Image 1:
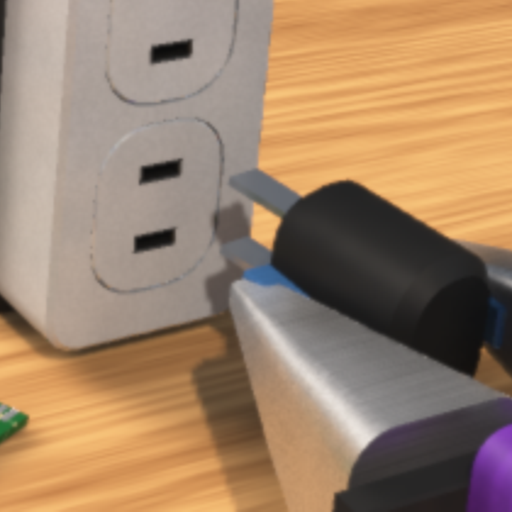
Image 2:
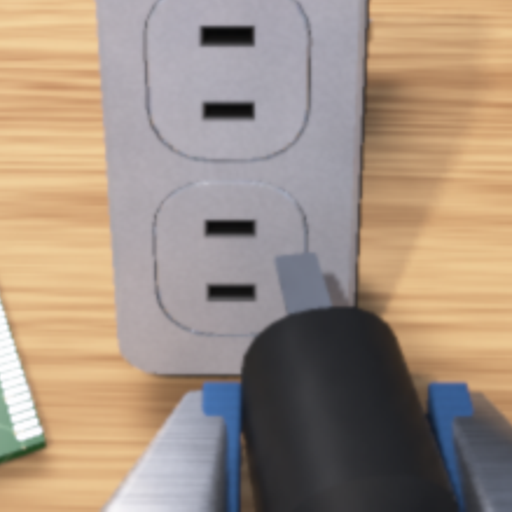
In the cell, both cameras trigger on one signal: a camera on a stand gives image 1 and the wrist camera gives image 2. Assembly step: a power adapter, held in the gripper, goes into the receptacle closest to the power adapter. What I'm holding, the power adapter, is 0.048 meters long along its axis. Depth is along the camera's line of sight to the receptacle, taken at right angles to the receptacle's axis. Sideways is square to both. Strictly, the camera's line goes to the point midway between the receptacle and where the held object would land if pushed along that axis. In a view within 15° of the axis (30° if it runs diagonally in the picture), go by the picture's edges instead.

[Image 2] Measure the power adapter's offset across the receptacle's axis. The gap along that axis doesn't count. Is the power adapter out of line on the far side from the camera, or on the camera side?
On the camera side, 1 mm.
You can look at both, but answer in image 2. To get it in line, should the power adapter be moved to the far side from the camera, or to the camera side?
To the far side from the camera, 1 mm.
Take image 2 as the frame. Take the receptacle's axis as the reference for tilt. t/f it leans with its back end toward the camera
false
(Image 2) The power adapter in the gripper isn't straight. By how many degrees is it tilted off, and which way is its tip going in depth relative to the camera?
2.1°, tip toward the camera
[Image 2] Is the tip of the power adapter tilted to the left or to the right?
The tip is tilted to the left.
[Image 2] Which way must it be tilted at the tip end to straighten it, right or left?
right
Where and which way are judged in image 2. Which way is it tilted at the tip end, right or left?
left
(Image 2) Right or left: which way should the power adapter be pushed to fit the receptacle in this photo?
It should be pushed to the left.
